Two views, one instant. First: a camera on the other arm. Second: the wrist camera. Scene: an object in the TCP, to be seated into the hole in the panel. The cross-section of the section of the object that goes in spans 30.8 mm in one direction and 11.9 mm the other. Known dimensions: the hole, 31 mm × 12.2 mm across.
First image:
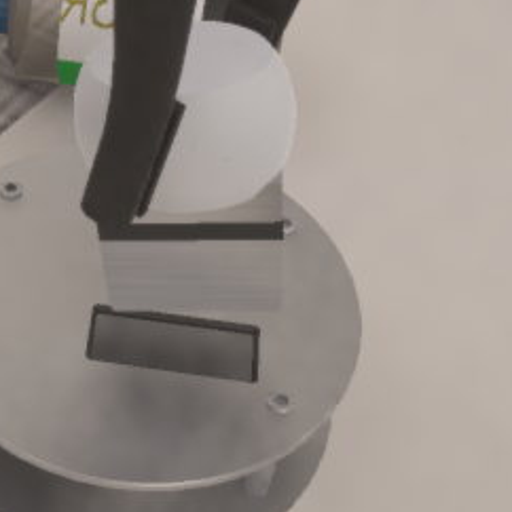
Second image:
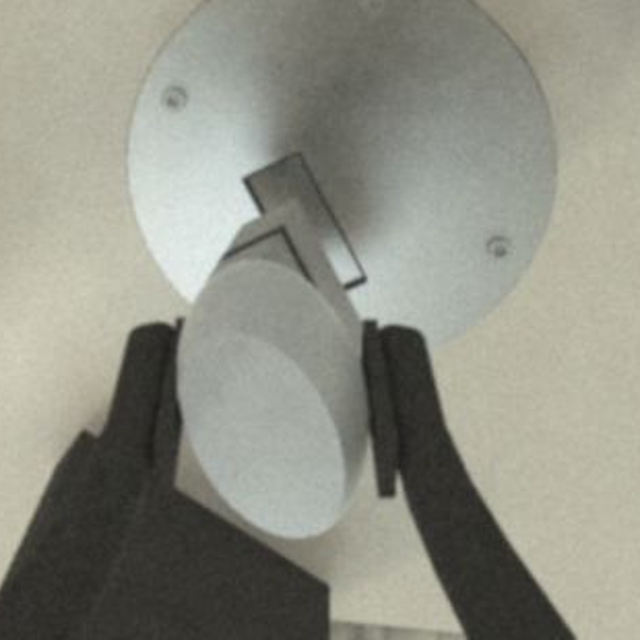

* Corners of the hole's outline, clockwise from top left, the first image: (97, 307), (254, 329), (252, 378), (90, 355)
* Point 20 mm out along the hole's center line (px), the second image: (301, 278)
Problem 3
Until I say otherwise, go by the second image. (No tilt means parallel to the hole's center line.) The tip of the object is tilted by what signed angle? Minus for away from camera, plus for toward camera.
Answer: -9°
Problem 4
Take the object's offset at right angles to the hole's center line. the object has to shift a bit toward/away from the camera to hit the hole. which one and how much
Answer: toward, 1.9 mm
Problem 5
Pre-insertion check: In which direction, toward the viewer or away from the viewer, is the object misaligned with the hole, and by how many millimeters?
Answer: Away from the viewer, 1.9 mm
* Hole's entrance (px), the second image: (305, 230)
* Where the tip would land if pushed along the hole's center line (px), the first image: (185, 343)
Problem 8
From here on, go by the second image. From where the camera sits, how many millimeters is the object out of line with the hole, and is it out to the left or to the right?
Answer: 1.3 mm, to the right
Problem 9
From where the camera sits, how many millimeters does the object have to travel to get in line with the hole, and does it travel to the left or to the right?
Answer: 1.3 mm, to the left
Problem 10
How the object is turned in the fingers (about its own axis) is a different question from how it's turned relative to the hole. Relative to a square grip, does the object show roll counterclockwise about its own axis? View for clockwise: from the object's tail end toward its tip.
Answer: Yes
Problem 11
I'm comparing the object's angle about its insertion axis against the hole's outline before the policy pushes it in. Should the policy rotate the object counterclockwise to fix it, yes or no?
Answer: No.
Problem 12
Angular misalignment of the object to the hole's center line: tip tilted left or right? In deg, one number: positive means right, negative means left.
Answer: 5
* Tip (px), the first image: (196, 287)
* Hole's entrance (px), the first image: (173, 342)
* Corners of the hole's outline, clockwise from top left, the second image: (246, 180), (297, 156), (363, 279), (312, 301)
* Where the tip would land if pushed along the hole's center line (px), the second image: (310, 239)
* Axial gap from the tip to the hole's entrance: 17.1 mm
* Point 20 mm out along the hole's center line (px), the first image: (185, 275)
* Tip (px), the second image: (307, 280)
